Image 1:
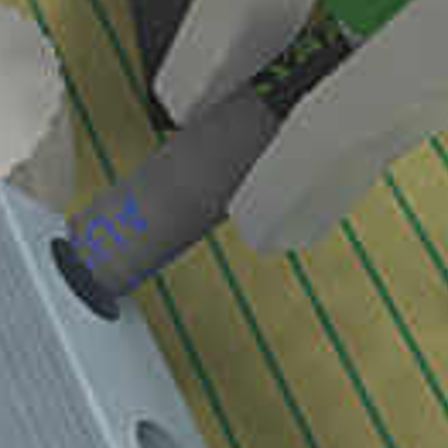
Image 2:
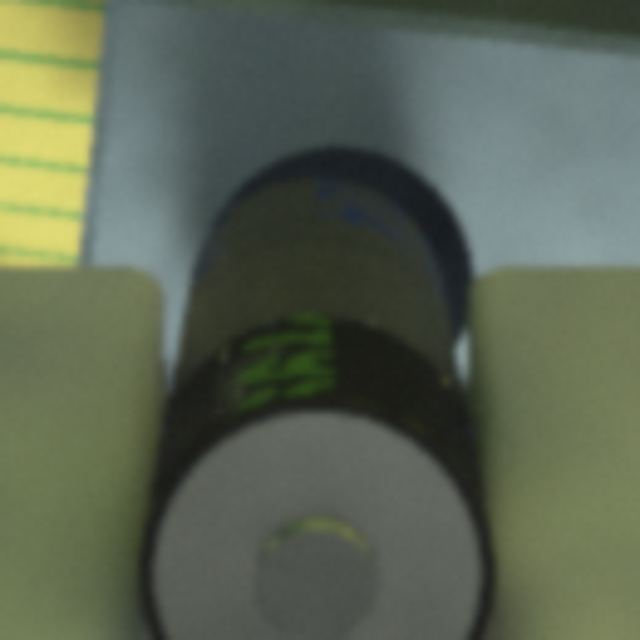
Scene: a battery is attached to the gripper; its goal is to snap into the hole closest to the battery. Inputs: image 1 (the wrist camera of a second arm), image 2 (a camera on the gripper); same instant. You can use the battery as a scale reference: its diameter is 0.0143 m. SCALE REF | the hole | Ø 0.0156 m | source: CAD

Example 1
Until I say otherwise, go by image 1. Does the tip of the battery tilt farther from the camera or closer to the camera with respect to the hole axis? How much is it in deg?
closer, 1 degree

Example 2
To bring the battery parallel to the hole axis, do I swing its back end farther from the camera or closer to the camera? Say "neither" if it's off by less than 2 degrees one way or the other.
neither

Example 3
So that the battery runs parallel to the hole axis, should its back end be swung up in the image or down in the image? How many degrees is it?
up, 1 degree

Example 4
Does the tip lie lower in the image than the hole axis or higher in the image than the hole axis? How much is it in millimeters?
higher, 1.3 mm

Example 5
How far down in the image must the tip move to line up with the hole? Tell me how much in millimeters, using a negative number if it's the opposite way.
1.3
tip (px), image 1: [95, 259]
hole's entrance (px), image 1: [84, 279]
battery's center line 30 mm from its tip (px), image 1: [253, 137]
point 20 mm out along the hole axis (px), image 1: [186, 198]
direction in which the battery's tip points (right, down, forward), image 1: [-0.78, 0.59, 0.22]
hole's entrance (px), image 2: [337, 282]
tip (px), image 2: [315, 305]
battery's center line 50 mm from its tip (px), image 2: [317, 574]
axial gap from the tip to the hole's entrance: 3.3 mm
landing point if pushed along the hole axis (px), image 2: [315, 291]
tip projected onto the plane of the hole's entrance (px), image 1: [79, 272]
